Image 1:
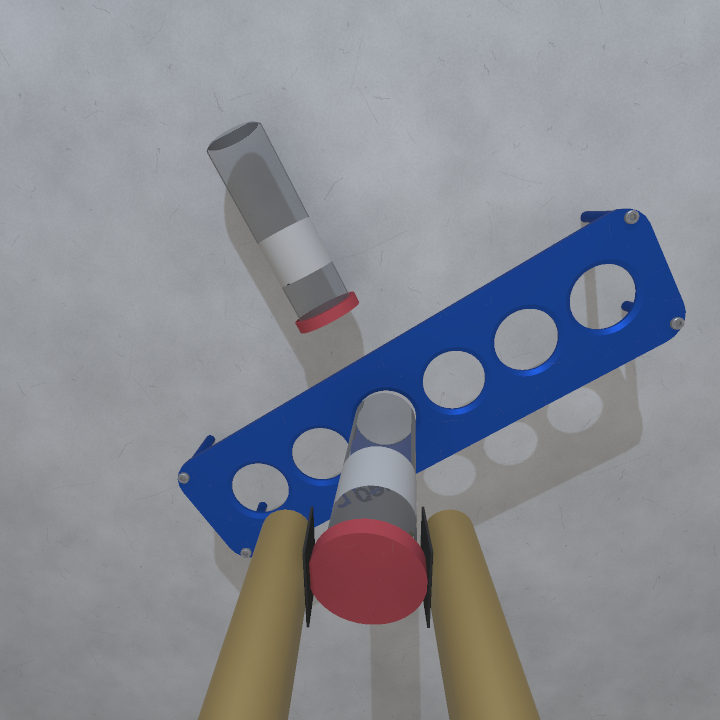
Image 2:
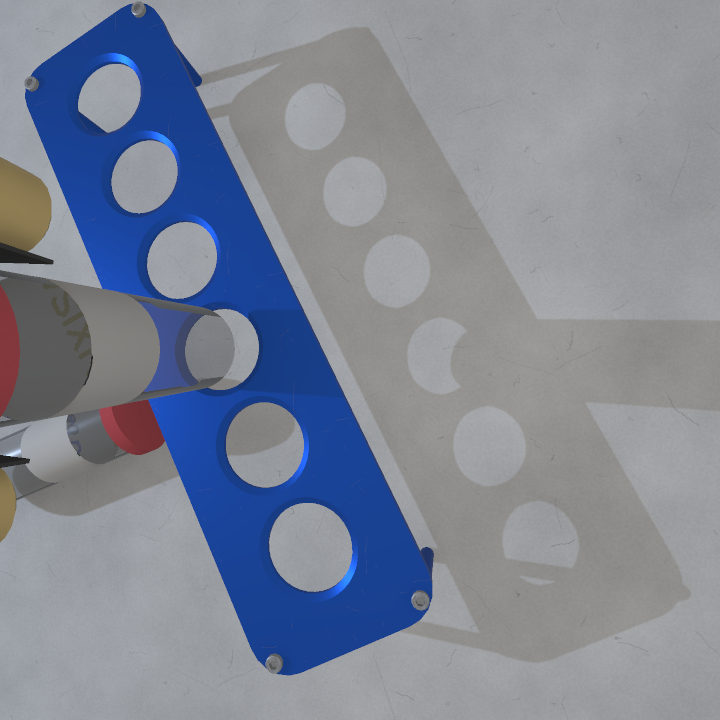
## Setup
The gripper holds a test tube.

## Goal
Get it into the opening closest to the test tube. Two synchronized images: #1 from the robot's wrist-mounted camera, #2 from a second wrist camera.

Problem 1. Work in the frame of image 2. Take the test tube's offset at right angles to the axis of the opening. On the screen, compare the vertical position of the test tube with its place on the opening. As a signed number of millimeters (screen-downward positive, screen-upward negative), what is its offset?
+1 mm
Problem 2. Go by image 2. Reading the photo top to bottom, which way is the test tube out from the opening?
Toward the bottom
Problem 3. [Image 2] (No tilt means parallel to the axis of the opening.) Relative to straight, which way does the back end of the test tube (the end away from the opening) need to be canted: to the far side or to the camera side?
Far side
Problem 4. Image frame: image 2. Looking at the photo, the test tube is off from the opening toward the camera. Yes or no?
No
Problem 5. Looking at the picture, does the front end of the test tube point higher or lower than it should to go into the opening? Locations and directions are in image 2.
higher
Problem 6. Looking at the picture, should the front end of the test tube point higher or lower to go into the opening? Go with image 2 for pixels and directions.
lower
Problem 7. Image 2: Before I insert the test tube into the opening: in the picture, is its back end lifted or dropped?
Dropped
